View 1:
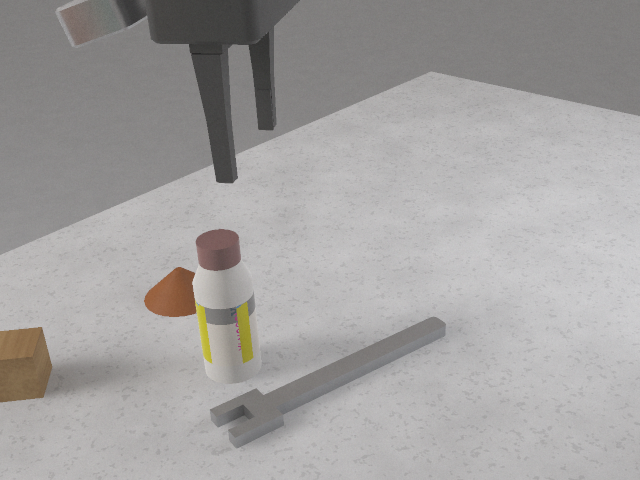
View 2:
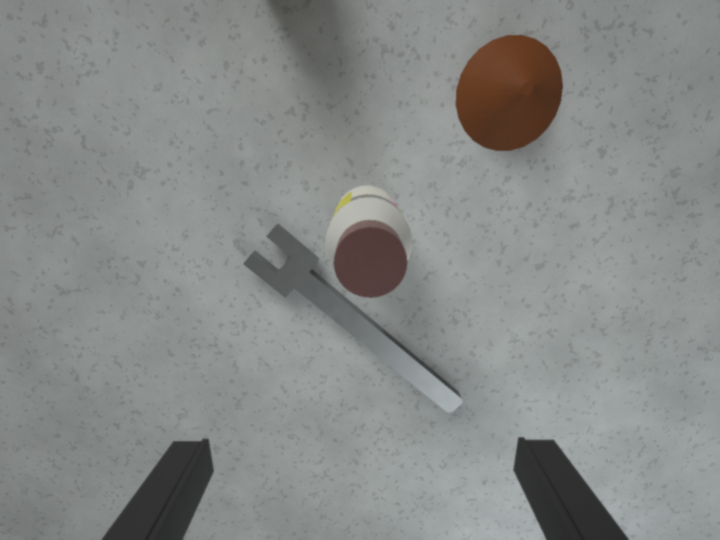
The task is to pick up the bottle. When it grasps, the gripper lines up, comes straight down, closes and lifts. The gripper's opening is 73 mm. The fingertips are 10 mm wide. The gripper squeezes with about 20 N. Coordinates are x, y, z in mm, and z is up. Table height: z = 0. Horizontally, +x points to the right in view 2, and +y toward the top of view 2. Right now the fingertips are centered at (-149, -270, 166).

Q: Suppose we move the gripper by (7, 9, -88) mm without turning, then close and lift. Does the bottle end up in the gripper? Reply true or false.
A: false

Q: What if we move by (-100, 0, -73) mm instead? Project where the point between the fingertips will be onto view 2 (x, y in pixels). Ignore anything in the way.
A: (129, 321)
